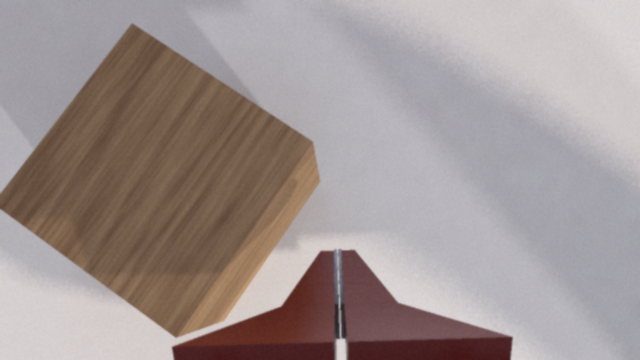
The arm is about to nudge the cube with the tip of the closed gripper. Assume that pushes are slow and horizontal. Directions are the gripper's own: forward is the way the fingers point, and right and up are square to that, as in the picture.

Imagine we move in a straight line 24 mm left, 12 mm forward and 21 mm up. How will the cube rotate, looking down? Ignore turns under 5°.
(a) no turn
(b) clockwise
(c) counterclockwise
c
